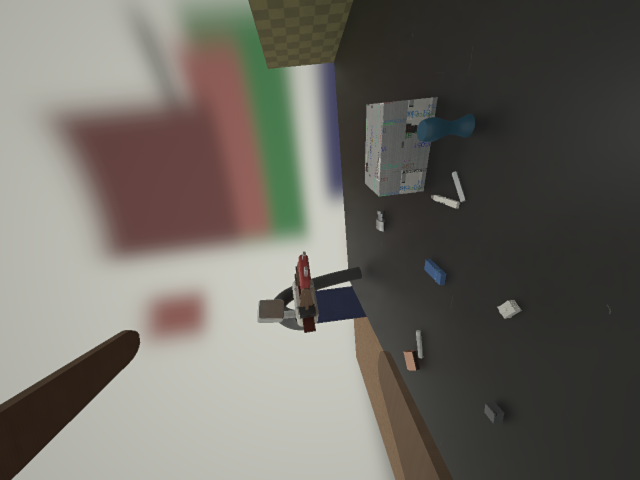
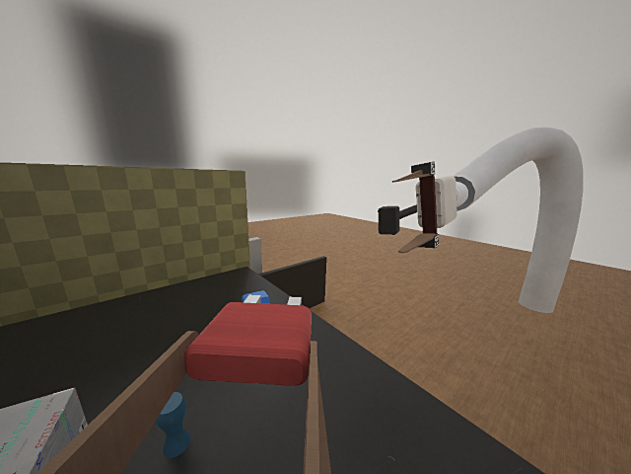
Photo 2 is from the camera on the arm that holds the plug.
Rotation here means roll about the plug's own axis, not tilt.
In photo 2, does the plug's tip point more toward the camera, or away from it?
away

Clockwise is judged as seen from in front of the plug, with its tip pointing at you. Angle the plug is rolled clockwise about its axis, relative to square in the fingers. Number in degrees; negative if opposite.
2
